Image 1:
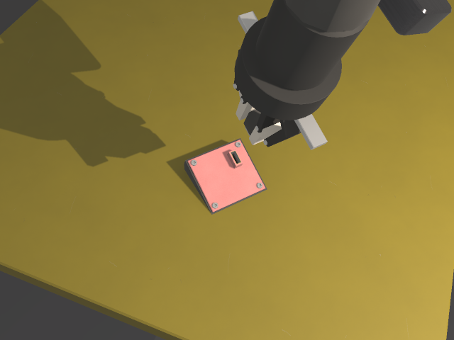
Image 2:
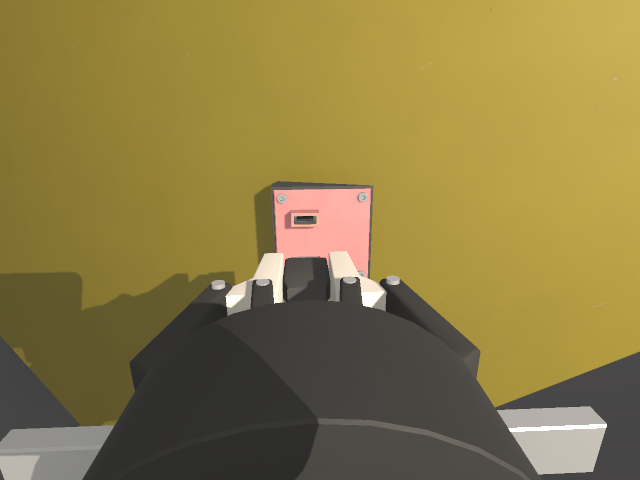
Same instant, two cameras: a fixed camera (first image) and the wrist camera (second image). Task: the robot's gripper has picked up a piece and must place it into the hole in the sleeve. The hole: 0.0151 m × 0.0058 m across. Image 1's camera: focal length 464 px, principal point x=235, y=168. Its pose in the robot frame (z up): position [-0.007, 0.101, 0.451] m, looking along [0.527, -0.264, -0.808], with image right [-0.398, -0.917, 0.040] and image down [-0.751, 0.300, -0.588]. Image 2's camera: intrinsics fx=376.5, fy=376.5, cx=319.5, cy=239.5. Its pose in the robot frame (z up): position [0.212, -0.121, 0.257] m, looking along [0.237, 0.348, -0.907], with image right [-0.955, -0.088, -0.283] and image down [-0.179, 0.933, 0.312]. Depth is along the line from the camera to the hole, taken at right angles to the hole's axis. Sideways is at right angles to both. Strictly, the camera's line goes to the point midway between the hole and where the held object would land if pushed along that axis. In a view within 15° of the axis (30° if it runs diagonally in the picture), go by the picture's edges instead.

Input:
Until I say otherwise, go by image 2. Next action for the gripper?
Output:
It's lined up and straight, so guide it straight in.
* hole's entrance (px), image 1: x=235, y=157
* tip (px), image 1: x=250, y=132
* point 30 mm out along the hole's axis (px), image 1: x=241, y=147
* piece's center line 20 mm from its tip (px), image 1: x=254, y=124
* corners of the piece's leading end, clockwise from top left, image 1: x=244, y=127, x=248, y=125, x=255, y=137, x=251, y=139
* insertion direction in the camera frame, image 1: [-0.20, 0.32, 0.93]
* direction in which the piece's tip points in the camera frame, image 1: [-0.20, 0.32, 0.93]
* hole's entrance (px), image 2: x=305, y=220
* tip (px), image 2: x=305, y=261
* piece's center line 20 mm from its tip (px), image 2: x=306, y=278
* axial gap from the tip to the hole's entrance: 73 mm
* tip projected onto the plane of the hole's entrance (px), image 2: x=305, y=220
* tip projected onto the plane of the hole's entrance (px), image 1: x=235, y=157

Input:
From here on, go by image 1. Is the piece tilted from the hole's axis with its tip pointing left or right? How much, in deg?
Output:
0°
